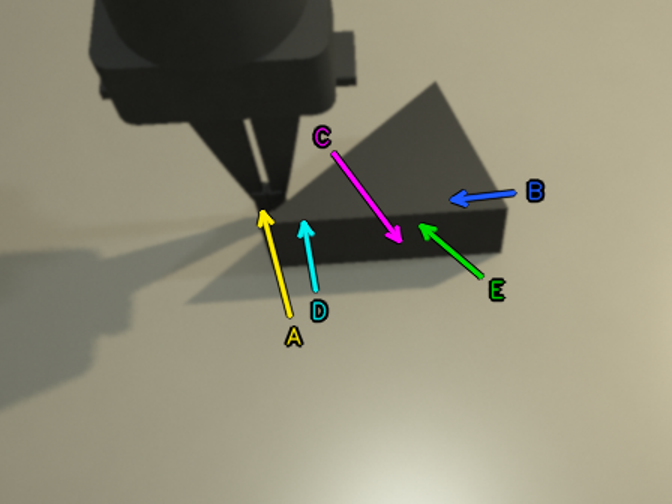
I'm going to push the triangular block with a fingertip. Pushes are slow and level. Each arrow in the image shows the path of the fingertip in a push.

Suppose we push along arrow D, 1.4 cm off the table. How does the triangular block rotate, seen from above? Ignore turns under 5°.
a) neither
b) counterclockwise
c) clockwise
c
